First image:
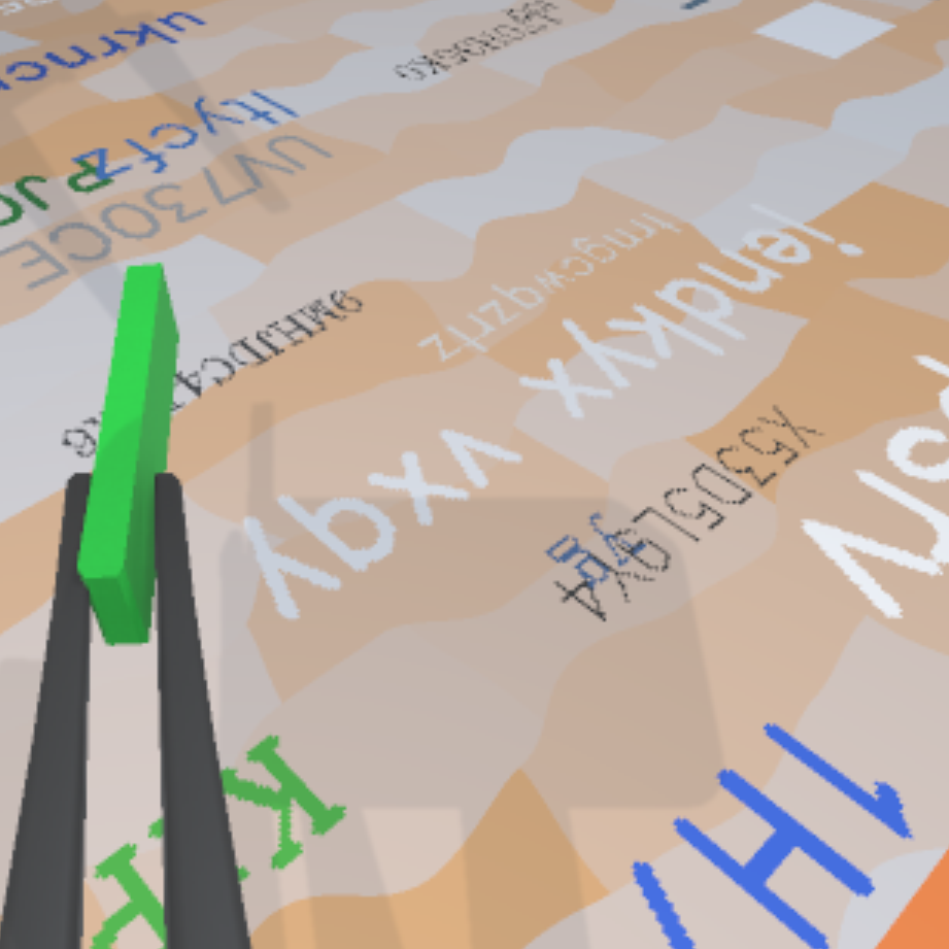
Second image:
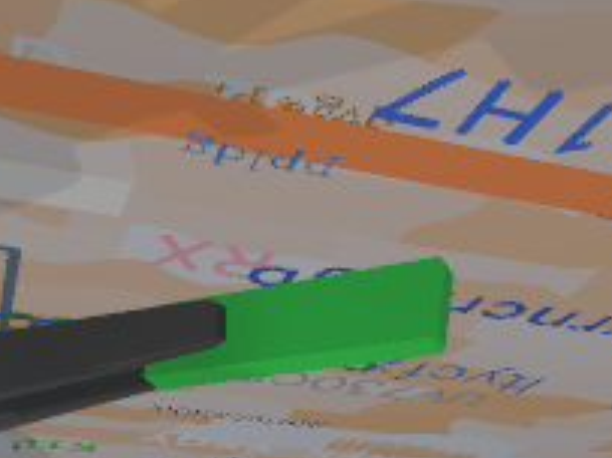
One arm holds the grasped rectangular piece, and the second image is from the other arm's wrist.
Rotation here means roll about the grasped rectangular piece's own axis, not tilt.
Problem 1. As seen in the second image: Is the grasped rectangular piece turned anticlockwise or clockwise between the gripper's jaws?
Clockwise
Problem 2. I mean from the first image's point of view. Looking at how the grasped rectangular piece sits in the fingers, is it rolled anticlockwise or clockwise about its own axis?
Anticlockwise
